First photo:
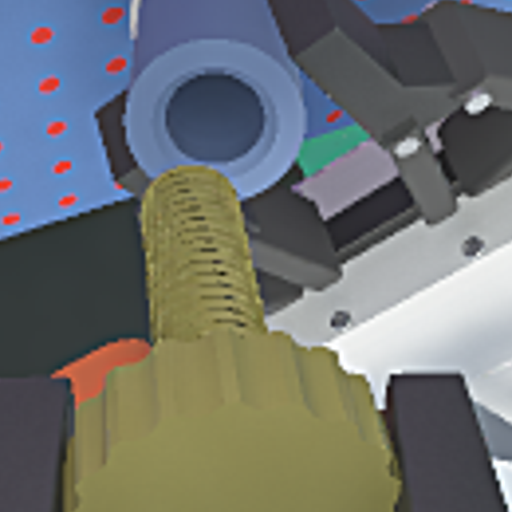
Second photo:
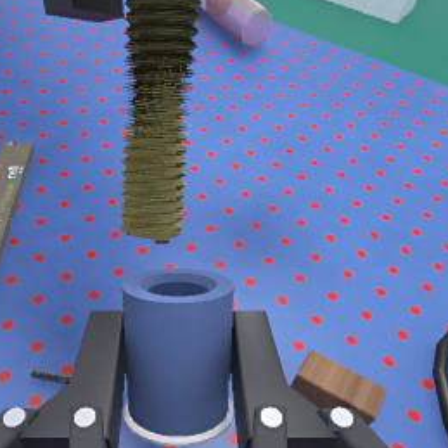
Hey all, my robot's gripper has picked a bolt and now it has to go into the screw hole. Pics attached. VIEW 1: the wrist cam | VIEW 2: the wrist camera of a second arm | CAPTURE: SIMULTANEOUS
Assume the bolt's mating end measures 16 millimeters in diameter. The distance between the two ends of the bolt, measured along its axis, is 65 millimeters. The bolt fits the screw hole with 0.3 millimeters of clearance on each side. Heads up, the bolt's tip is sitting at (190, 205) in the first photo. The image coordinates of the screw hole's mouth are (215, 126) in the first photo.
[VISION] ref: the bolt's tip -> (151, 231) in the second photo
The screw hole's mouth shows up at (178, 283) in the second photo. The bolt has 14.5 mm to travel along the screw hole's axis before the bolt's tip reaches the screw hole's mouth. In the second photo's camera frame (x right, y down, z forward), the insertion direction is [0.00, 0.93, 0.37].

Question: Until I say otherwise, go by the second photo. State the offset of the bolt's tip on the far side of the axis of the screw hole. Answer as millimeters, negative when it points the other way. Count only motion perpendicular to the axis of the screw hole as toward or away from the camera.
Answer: -2.1

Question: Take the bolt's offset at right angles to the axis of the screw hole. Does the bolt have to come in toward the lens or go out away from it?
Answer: out

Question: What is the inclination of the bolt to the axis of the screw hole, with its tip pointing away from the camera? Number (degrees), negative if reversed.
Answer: 3.8

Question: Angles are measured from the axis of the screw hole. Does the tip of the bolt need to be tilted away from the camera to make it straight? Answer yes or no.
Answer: no

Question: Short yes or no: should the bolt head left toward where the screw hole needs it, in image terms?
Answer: No

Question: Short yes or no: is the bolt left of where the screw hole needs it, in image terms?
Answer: Yes

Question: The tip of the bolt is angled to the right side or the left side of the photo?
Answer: It is angled to the left side.

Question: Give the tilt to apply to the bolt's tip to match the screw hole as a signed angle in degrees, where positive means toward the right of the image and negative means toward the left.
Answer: +4.4°
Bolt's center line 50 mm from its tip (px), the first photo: (223, 431)
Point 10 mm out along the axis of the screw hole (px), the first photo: (215, 157)
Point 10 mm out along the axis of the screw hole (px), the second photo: (178, 246)
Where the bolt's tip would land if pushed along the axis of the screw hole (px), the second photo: (152, 286)
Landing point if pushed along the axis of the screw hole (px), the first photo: (191, 157)
